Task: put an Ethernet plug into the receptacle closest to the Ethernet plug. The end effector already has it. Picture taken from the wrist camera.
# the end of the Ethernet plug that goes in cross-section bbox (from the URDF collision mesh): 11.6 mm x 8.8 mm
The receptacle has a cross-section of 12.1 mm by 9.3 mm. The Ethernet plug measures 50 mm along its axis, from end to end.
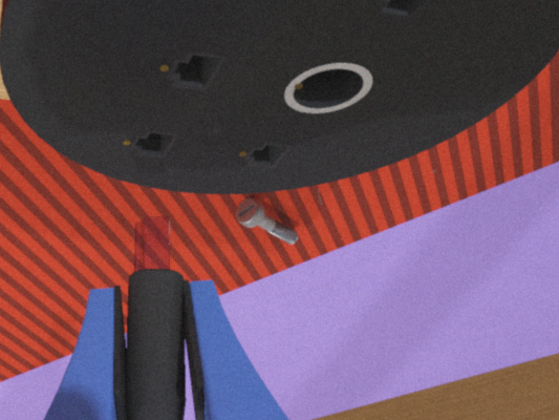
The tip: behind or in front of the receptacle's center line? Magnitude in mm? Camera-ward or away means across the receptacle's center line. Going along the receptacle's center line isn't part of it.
In front, 0.6 mm
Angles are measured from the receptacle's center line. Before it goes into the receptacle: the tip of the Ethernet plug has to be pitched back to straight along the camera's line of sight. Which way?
Toward the lens
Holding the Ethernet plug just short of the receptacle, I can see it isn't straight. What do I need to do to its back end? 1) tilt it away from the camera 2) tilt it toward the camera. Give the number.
1
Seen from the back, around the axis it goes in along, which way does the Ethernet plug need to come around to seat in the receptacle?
Clockwise
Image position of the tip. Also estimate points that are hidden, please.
(156, 225)
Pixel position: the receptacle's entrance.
(156, 144)
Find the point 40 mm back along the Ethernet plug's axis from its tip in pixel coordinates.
(155, 386)
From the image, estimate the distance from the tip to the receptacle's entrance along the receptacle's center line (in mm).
24.7 mm
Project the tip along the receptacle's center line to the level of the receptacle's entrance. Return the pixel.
(151, 144)
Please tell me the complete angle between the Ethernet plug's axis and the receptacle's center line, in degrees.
4°
